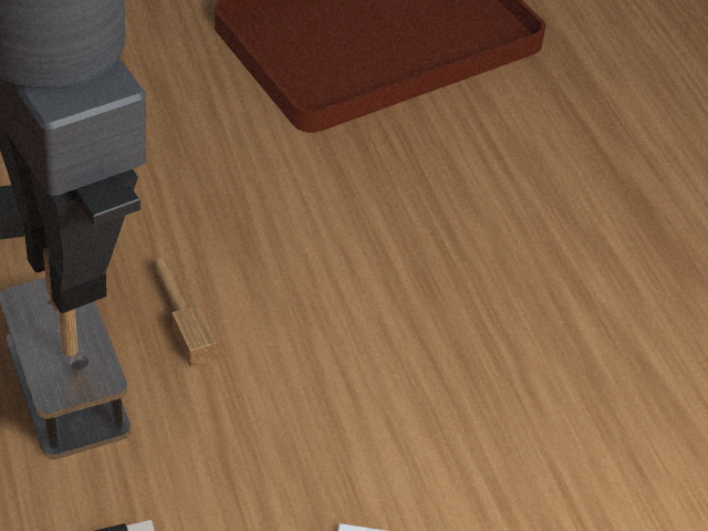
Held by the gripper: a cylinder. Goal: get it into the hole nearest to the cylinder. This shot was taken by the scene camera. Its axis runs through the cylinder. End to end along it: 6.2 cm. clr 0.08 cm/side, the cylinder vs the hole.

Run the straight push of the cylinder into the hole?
No. Move the cylinder 3.2 mm right and 1.9 mm to the near side. Then push it straight in.
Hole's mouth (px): (79, 361)
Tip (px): (70, 350)
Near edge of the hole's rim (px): (79, 369)
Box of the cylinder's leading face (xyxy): [62, 344, 77, 356]
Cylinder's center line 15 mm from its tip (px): (68, 329)
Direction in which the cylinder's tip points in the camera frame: [-0.10, 0.66, 0.75]
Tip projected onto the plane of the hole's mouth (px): (71, 359)
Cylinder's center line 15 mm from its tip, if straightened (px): (67, 328)
